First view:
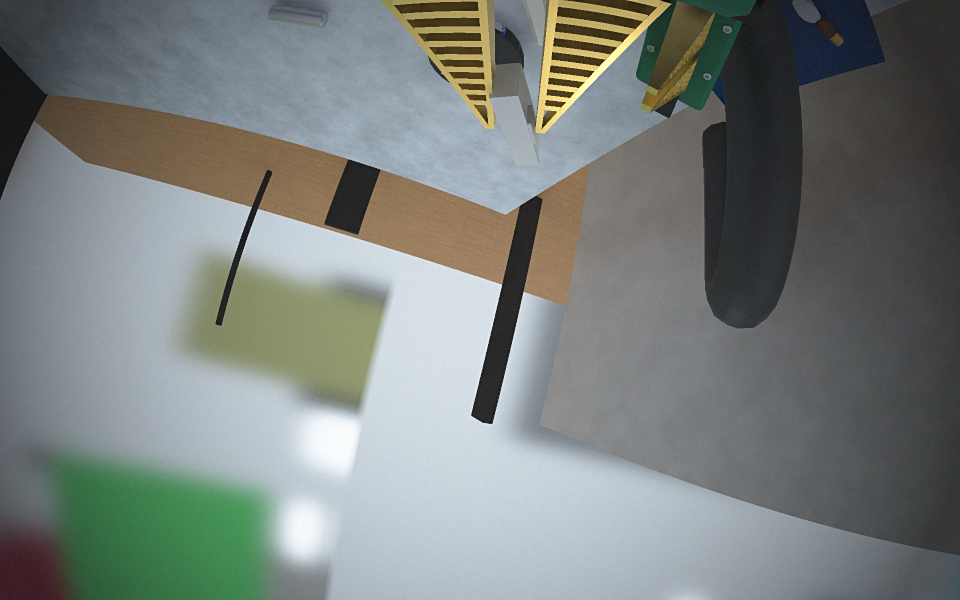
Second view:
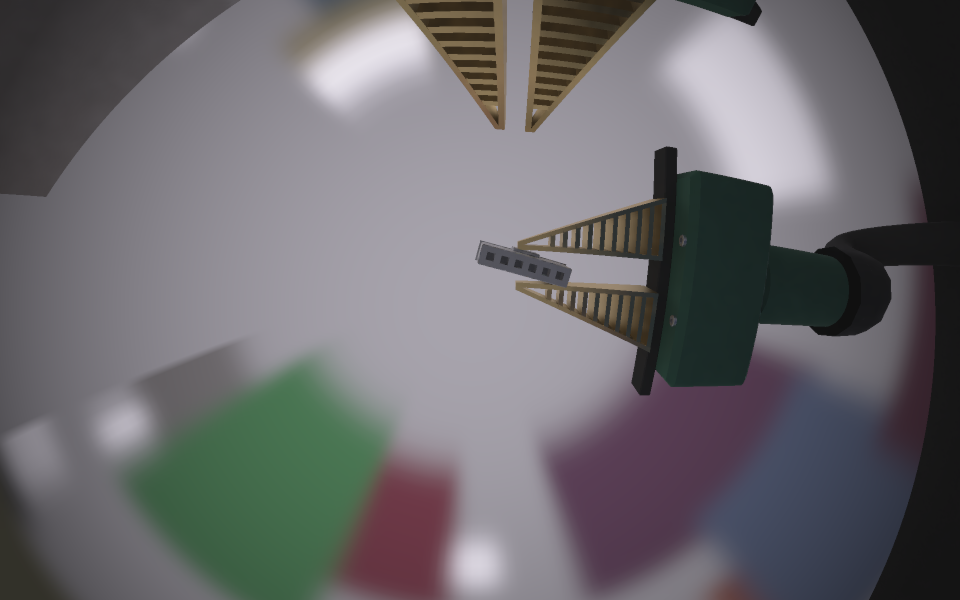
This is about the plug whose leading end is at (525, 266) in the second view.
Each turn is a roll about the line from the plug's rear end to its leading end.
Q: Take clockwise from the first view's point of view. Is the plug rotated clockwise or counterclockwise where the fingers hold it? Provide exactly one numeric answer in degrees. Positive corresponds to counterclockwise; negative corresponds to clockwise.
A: +13

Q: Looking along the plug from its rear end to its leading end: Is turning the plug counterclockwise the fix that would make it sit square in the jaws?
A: no

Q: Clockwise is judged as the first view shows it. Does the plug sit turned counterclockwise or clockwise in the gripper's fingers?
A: counterclockwise

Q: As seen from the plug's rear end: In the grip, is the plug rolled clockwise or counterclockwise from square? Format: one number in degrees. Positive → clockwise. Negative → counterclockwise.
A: -13
